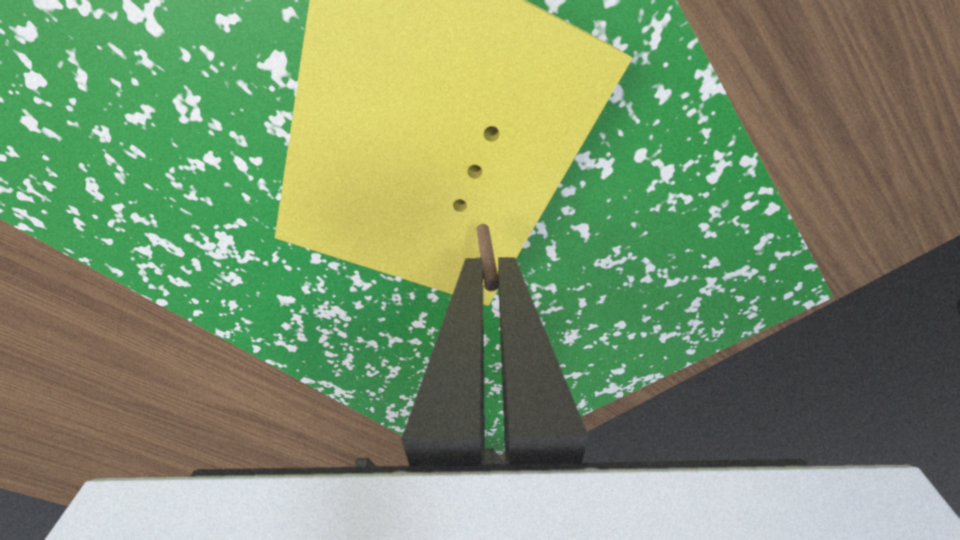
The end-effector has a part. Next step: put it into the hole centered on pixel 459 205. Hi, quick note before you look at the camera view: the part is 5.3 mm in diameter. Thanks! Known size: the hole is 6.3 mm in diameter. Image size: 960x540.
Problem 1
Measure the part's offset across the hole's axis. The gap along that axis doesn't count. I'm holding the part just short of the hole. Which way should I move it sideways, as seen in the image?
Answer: Left.
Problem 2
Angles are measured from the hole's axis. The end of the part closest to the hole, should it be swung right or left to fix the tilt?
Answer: It should be swung right.
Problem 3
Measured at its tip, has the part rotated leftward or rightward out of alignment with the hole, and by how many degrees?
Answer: Leftward, 5°
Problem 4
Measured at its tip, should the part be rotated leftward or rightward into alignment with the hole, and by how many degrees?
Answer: Rightward, 5°
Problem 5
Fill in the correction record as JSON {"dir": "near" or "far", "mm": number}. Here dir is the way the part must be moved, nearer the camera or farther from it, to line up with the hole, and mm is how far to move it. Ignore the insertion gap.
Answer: {"dir": "near", "mm": 1.5}
